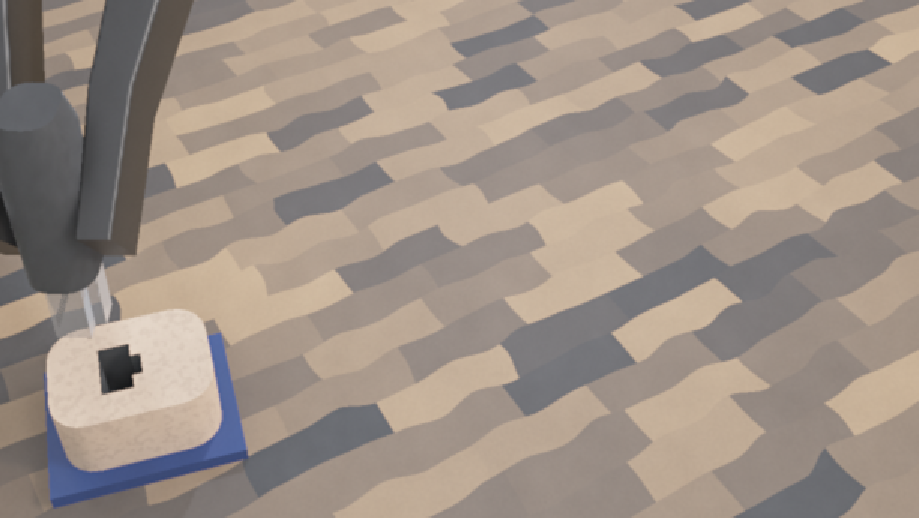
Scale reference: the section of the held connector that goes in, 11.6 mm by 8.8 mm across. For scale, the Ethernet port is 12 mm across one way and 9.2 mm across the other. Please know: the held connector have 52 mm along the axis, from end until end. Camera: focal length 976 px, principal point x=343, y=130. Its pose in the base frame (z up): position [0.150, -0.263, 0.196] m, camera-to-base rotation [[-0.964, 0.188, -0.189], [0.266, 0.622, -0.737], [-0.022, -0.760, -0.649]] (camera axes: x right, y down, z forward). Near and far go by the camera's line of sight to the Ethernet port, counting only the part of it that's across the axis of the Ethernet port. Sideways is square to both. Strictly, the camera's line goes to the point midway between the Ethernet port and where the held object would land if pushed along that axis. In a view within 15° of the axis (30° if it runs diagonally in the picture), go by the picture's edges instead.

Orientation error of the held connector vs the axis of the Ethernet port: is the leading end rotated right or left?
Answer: Left

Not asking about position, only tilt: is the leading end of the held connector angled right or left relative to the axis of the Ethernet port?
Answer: Left

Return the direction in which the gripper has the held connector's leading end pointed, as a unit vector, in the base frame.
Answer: [0.03, 0.00, -1.00]

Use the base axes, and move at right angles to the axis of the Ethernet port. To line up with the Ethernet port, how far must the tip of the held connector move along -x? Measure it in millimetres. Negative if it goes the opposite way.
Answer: 2.6

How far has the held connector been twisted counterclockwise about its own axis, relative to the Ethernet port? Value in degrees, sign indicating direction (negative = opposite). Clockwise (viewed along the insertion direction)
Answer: -16

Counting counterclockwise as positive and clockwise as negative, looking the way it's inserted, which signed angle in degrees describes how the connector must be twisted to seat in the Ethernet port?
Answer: 16°

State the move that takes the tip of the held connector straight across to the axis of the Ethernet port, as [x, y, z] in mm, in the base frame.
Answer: [-2.6, -6.2, 0.0]

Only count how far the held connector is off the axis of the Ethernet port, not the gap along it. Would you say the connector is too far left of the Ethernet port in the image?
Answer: Yes

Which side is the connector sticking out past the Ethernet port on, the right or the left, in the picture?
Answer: left

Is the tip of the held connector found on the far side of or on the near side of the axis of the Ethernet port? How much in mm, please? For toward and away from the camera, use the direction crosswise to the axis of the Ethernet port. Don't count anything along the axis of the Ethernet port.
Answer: 5.7 mm to the near side

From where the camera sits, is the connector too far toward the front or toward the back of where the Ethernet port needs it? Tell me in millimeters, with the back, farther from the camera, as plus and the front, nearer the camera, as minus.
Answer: -5.7 mm

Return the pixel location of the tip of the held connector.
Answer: x=81, y=314

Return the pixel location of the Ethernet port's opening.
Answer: x=115, y=368

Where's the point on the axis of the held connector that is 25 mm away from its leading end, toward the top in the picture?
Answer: x=57, y=223

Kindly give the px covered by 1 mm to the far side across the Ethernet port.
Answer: 3.7

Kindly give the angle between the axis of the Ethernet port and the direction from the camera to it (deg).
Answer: 38

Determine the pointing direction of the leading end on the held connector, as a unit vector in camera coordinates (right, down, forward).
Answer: [-0.01, 0.77, 0.64]

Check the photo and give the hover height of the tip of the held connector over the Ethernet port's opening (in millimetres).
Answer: 26.6

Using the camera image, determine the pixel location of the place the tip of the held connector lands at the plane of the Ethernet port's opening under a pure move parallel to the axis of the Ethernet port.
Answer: x=105, y=395

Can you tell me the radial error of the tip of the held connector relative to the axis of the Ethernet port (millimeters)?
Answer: 6.7

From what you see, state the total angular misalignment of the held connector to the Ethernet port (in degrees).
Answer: 2
